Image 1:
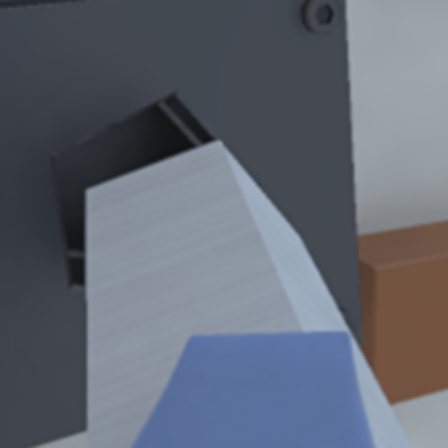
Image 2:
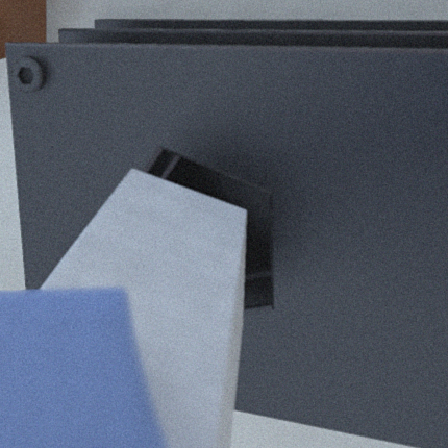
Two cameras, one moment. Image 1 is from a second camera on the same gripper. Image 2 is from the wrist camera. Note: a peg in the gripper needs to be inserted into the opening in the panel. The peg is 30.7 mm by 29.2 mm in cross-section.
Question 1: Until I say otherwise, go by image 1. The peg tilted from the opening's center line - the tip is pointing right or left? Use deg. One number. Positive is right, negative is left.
16
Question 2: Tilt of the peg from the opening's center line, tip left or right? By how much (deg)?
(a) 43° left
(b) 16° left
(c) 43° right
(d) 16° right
d
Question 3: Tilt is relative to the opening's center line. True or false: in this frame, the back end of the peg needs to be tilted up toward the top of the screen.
True
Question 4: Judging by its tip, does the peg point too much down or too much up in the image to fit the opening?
up
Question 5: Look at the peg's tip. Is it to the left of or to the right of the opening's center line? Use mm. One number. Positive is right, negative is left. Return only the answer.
-1
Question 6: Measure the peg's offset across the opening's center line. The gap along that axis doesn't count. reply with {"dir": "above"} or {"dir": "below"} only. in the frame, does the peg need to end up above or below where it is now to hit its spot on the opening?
{"dir": "above"}
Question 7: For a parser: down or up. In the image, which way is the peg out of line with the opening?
down
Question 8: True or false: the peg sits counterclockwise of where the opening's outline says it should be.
False.
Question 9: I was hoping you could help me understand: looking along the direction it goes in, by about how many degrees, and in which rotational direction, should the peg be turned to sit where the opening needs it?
2° counterclockwise
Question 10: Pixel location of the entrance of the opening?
(155, 204)
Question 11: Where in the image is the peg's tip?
(186, 243)
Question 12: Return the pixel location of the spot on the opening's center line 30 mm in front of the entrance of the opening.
(235, 262)
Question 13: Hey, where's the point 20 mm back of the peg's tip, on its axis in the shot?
(201, 304)
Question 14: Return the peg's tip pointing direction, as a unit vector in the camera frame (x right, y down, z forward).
[-0.25, -0.32, 0.91]
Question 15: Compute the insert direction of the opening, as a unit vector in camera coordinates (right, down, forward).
[-0.51, -0.22, 0.83]
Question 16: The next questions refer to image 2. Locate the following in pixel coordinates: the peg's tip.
(163, 261)
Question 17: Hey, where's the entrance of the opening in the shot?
(192, 242)
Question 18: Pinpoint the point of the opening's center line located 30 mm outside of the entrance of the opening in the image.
(115, 312)
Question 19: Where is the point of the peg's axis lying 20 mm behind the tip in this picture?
(144, 307)
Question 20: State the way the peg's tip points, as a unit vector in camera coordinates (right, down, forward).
[0.17, -0.20, 0.97]
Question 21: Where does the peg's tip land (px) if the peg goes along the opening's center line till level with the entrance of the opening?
(195, 232)
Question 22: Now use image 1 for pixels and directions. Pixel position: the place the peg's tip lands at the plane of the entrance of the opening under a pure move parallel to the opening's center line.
(152, 217)
